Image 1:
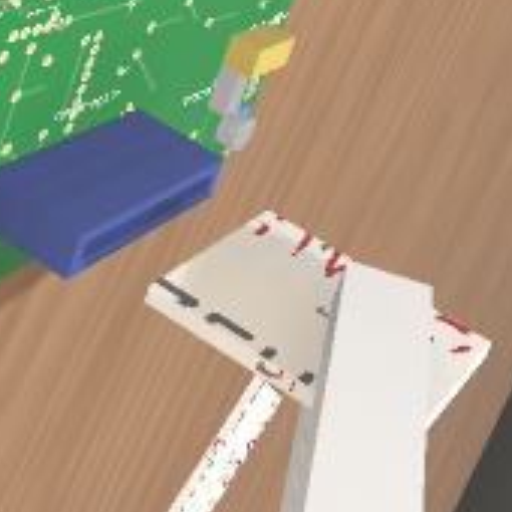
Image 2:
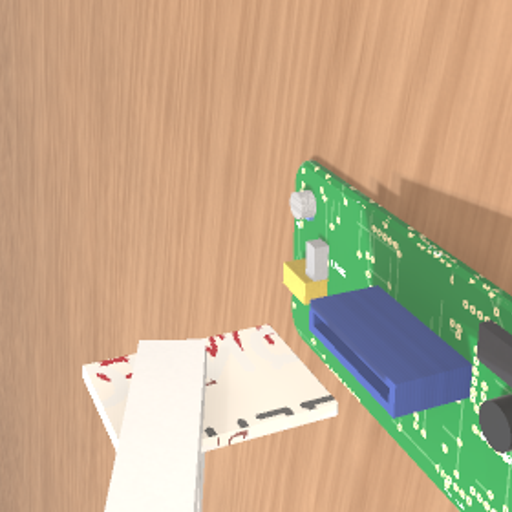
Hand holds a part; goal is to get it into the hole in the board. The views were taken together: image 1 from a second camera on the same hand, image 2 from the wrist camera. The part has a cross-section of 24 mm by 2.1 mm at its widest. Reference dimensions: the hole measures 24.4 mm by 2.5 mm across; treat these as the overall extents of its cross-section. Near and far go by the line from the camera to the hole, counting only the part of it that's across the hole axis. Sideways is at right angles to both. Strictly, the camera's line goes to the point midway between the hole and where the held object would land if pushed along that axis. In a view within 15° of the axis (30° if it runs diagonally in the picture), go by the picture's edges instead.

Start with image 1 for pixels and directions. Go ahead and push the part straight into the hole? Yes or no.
Yes. It's lined up and straight, so guide it straight in.
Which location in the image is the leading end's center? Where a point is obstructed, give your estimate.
(209, 251)
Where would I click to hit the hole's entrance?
(151, 214)
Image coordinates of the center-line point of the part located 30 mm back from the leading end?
(433, 389)
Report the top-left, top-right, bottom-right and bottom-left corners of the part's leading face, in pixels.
(148, 284), (267, 208), (261, 223), (142, 300)
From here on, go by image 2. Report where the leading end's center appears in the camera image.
(301, 366)
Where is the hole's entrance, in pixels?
(348, 354)
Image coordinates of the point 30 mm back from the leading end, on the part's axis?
(115, 411)
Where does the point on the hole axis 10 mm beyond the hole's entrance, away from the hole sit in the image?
(292, 367)
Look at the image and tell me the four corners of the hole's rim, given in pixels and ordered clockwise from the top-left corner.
(313, 312), (389, 388), (388, 403), (313, 325)
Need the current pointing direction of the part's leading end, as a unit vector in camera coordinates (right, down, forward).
[0.91, -0.09, 0.40]
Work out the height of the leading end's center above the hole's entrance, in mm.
8.5 mm
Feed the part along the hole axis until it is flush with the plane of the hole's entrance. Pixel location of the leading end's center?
(348, 354)
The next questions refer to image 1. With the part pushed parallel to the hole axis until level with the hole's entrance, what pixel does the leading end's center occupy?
(151, 214)
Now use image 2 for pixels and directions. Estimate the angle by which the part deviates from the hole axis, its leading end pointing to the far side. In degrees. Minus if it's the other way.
0
